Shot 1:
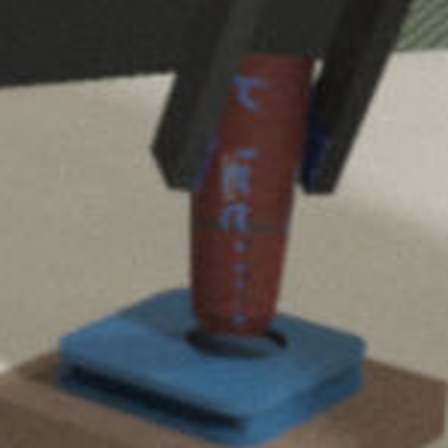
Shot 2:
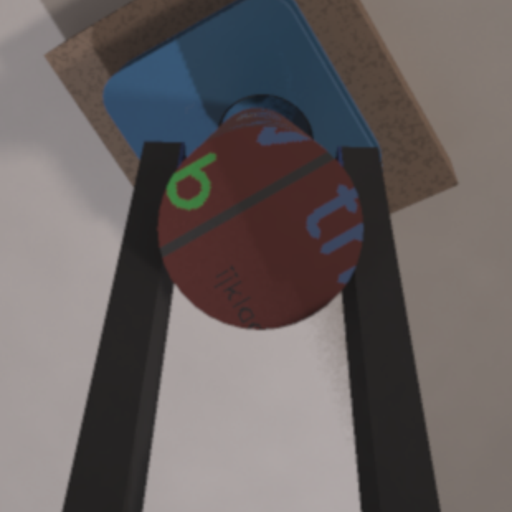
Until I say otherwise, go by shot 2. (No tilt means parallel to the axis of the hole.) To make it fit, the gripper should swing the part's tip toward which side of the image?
Right

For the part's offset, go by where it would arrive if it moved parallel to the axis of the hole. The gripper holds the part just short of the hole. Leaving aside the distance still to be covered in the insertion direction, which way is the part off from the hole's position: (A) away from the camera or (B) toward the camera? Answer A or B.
A

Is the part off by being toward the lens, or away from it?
Away from the lens, 1.2 mm.

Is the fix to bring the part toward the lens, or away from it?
Toward the lens, 1.2 mm.

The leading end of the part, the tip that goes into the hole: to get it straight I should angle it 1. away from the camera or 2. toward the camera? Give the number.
2

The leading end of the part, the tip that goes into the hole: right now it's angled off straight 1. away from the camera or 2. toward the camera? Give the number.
1

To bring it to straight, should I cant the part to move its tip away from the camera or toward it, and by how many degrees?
Tip toward the camera, 17°

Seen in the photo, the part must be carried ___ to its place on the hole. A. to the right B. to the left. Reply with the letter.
A

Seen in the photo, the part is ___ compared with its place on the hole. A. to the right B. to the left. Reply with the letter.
B

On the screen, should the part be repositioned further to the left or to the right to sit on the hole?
It should be repositioned further to the right.
